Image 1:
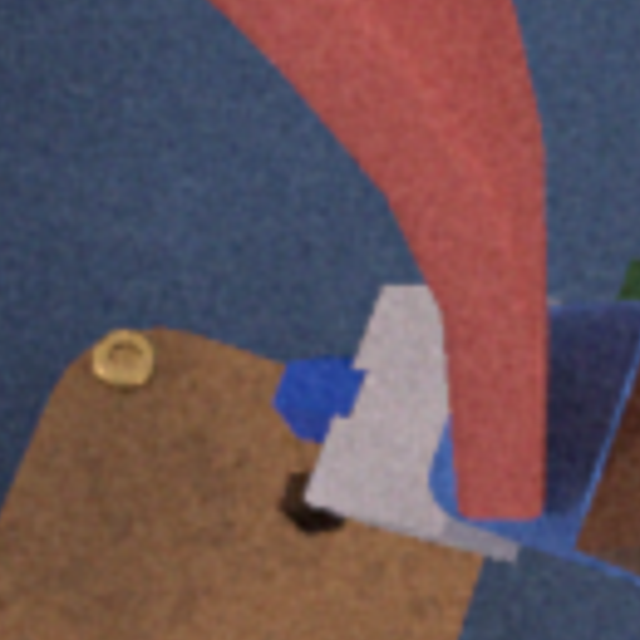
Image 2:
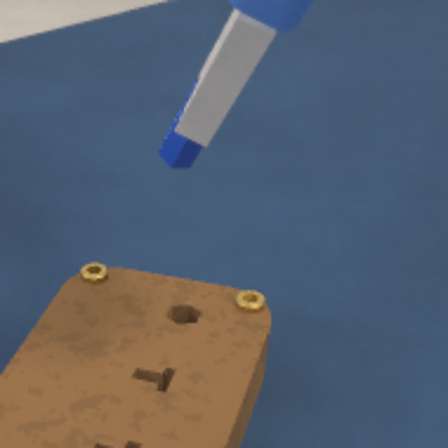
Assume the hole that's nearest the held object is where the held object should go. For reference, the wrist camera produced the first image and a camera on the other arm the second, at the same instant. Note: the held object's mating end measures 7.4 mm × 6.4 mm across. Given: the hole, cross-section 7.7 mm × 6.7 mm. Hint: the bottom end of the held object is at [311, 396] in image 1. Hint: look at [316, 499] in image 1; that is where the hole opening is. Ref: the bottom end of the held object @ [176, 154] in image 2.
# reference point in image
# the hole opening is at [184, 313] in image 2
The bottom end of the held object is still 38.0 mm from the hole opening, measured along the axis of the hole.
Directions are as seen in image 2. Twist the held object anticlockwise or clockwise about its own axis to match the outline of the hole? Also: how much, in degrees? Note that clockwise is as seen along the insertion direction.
Clockwise, 3°
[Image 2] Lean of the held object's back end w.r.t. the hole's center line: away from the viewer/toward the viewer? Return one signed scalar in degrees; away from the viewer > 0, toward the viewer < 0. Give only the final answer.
-22
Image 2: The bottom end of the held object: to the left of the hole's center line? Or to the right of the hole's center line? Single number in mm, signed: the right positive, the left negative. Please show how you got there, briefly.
Bottom at [176, 154], hole at [184, 313]
Gap along the axis ≈ 38.0 mm
Pushed straight in, it lands at [168, 323]
Its miss has a component of 14.7 px to the left
Scale that way ≈ 4.83 px/mm
Offset = 14.7 / 4.83 = 3.0 mm
=> -3.0
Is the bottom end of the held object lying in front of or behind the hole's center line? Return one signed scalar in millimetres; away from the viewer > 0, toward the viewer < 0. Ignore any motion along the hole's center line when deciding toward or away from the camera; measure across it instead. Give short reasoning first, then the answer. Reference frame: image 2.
Image 2: bottom at [176, 154], hole at [184, 313]
Image 1: bottom at [311, 396], hole at [316, 499]
Let g be the gap along the axis, d the offset away from image 2's camera, and s the offset to the right in image 2
s ≈ -3.0 mm
In image 2 it looks 28.7 mm out along the axis: 0.81 g + 0.58 d + 0.01 s = 28.7
In image 1 it looks 8.2 mm out along the axis: 0.32 g + 0.94 d + 0.14 s = 8.2
Solving: g = 38.2 mm, d = -3.8 mm
=> -3.8
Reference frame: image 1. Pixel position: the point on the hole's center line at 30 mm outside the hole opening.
[343, 392]
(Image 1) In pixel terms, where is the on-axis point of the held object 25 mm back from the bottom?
[441, 414]
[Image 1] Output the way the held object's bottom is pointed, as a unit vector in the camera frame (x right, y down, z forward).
[-0.50, -0.06, 0.86]
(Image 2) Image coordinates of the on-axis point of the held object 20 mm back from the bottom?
[221, 76]
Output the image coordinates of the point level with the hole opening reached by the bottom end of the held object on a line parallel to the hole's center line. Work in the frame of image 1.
[282, 533]
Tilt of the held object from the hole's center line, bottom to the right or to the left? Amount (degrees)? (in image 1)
Left, 22°
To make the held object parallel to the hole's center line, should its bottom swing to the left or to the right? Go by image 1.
Right
